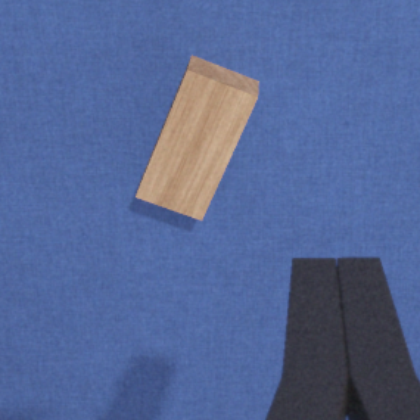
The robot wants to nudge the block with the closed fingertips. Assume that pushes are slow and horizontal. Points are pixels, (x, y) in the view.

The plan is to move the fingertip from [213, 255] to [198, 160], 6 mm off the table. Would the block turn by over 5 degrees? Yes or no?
No
